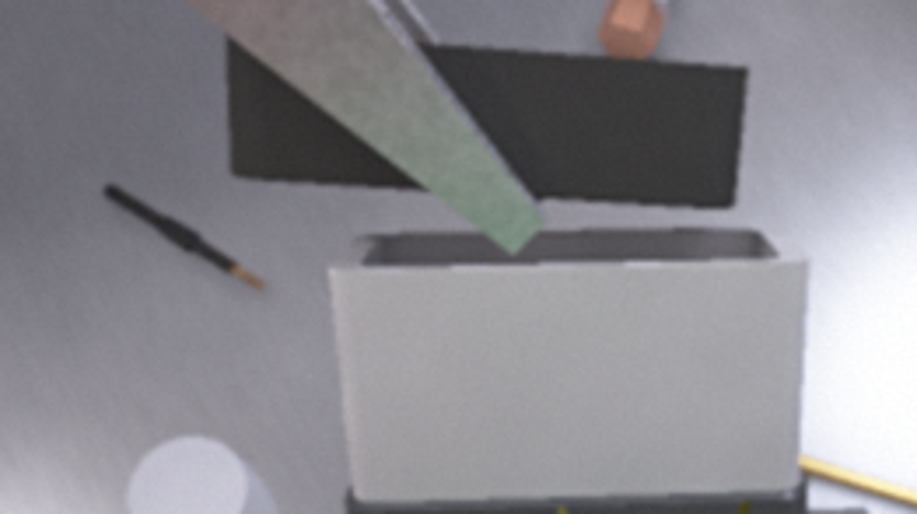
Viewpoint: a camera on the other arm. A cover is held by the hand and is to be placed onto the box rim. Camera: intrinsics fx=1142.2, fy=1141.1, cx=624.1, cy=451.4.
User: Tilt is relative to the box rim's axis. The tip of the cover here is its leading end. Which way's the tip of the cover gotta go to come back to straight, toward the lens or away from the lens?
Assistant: Away
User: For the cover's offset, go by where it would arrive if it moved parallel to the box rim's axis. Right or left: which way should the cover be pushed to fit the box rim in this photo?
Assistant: It should be pushed to the right.
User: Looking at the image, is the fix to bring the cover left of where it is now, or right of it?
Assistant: The fix is to bring it right.
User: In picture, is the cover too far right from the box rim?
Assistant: No
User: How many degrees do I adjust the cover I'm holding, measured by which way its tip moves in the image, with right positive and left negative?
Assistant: 5°
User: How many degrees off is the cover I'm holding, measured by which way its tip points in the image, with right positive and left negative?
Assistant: -5°
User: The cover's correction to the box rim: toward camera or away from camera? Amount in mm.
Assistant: Toward camera, 10.2 mm.
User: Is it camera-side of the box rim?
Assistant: No.
